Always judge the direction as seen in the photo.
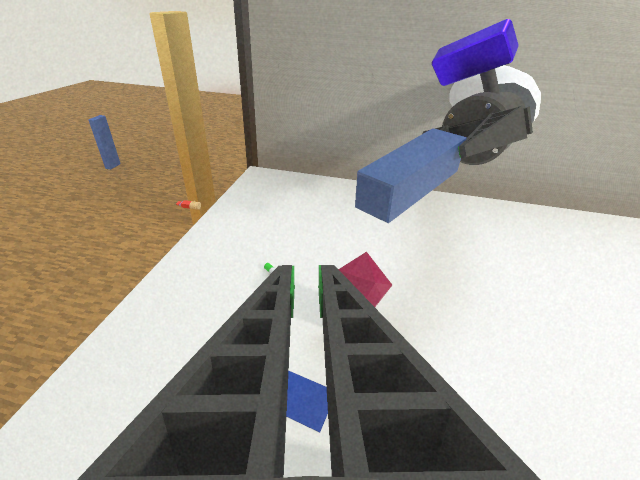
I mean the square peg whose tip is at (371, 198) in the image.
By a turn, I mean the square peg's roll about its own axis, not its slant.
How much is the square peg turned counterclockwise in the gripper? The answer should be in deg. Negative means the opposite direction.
-27.0
